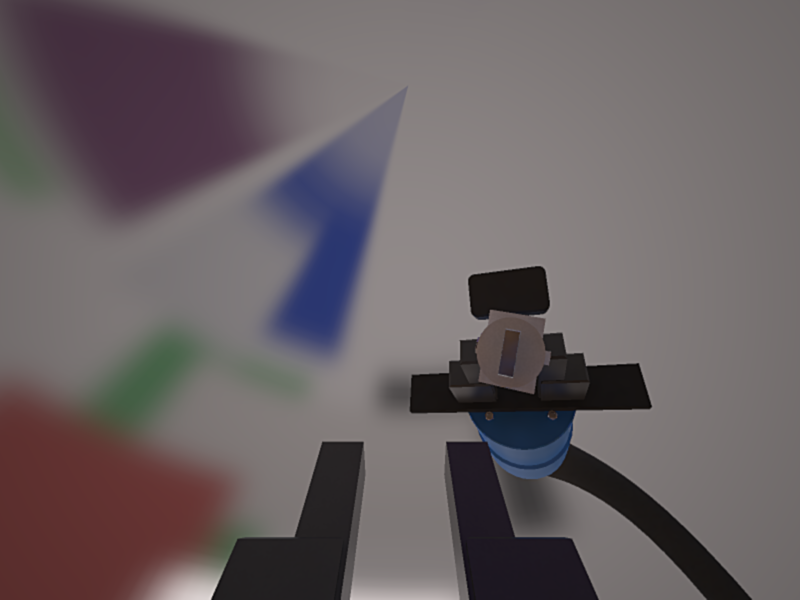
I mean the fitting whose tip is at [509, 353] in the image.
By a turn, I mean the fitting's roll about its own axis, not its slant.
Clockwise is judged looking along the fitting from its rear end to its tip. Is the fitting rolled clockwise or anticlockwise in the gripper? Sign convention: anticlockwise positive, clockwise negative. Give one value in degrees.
15
